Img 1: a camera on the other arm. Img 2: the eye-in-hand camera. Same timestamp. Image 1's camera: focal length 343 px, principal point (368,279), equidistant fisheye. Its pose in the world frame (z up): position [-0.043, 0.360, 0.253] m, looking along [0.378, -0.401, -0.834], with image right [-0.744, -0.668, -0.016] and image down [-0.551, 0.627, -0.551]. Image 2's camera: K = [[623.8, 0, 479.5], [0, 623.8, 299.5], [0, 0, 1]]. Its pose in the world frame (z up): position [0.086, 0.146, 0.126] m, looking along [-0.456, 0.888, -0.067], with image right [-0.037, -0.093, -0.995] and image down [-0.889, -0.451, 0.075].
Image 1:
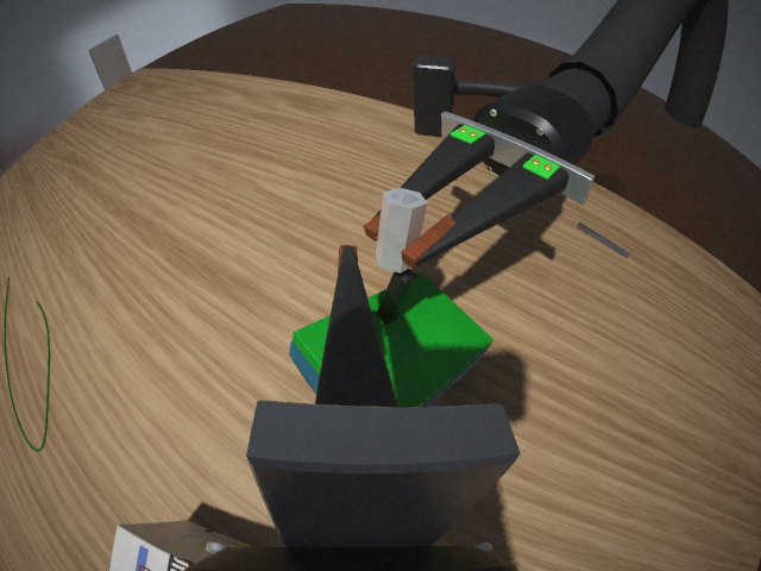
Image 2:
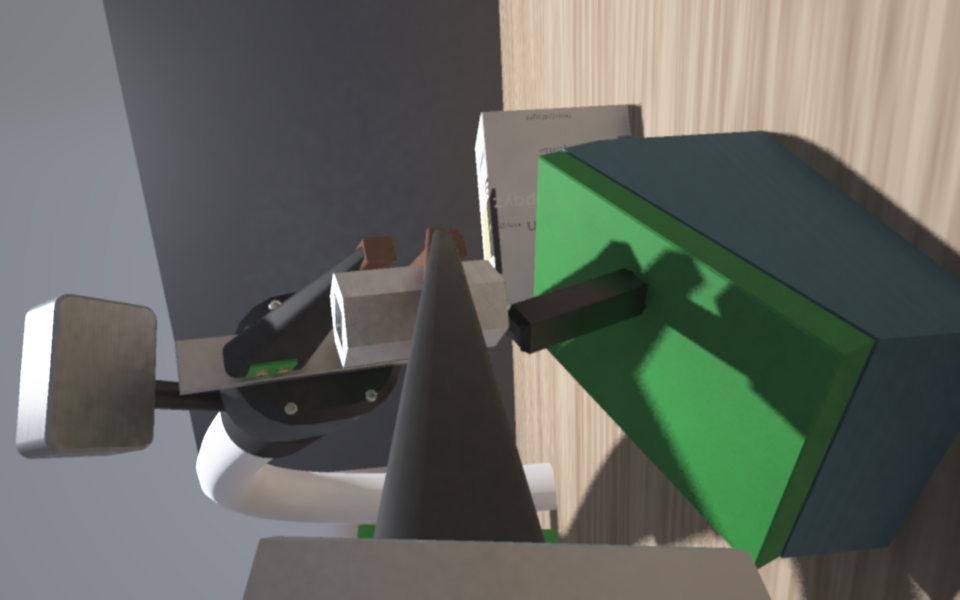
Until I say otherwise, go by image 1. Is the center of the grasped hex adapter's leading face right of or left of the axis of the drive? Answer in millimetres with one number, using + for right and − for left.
-8.1
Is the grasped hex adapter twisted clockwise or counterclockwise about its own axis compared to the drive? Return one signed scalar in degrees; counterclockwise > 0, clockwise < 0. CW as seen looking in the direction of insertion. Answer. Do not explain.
1
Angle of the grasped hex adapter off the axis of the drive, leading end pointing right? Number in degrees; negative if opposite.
10
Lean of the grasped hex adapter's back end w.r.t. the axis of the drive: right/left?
left
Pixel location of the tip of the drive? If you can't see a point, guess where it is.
(407,271)
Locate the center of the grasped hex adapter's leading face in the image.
(394,260)
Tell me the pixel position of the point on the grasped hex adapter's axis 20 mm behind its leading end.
(400,227)
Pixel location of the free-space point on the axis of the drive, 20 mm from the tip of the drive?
(420,241)
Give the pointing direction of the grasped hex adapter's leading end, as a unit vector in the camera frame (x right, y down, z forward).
[-0.09, 0.75, 0.65]
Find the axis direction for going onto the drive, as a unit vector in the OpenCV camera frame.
[-0.26, 0.71, 0.65]
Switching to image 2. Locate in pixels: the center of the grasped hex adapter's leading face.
(492,302)
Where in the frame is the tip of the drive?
(513,331)
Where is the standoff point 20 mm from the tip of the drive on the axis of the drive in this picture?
(437,357)
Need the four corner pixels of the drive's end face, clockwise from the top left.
(506,309), (522,327), (521,353), (506,335)
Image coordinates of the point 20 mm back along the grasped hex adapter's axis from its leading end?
(410,312)
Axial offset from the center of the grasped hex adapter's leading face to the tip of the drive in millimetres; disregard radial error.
3.4 mm
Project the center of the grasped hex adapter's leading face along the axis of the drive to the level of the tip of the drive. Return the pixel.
(505,298)
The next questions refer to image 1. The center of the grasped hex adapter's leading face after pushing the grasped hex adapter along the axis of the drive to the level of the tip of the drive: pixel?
(392,265)
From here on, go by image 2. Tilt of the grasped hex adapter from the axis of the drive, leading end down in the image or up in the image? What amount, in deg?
down, 10°
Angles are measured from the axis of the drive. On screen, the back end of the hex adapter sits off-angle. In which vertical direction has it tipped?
Up
